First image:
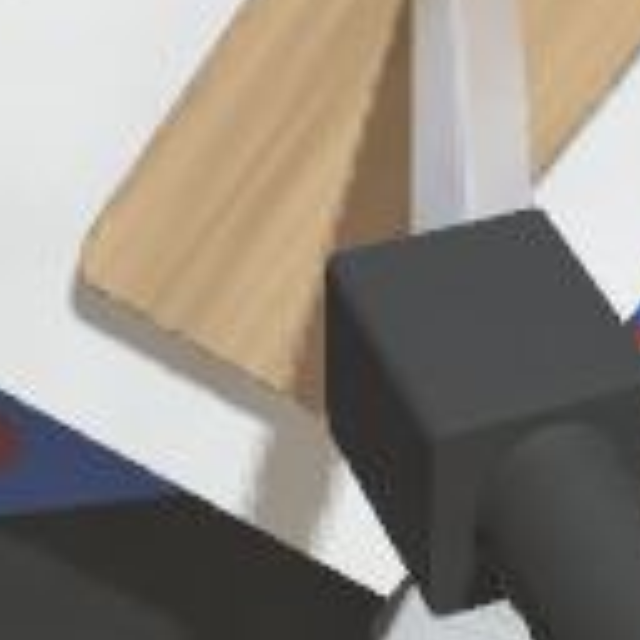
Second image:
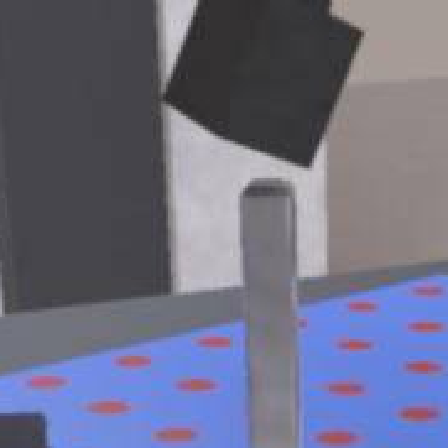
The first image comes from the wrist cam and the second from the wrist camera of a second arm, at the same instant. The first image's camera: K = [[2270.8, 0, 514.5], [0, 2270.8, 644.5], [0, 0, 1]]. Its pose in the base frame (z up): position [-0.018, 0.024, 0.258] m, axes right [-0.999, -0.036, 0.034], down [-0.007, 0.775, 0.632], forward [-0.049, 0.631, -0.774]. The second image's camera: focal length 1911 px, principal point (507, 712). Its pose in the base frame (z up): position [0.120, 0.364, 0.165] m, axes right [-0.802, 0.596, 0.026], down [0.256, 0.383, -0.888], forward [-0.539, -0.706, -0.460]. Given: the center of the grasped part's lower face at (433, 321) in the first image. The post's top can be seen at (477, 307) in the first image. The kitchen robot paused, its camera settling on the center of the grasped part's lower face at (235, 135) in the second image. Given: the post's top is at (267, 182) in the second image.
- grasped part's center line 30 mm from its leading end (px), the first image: (603, 590)
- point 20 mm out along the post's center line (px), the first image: (483, 452)
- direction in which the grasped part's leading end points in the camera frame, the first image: [-0.40, -0.69, 0.60]
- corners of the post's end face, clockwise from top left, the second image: (249, 177), (287, 178), (285, 186), (246, 185)
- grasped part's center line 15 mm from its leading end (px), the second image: (273, 35)
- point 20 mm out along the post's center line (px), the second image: (262, 39)
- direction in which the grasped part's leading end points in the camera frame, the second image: [-0.41, 0.86, 0.31]
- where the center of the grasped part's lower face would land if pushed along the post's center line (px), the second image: (237, 181)
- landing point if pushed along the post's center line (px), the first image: (432, 277)
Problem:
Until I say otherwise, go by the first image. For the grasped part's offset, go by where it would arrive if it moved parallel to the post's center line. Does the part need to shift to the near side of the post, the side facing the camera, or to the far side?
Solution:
far
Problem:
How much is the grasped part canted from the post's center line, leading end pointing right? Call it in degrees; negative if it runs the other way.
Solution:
-22
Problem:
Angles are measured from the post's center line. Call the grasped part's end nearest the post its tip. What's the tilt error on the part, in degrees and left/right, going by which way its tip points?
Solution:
22° left
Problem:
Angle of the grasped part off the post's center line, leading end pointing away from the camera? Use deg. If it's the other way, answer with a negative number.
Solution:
-9
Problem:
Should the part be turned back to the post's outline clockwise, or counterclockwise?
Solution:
clockwise
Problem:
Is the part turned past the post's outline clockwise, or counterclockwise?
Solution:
counterclockwise
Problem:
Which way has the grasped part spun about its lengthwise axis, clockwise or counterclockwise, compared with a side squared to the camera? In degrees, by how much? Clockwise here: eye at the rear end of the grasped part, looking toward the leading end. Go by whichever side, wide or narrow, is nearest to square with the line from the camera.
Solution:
clockwise, 26°
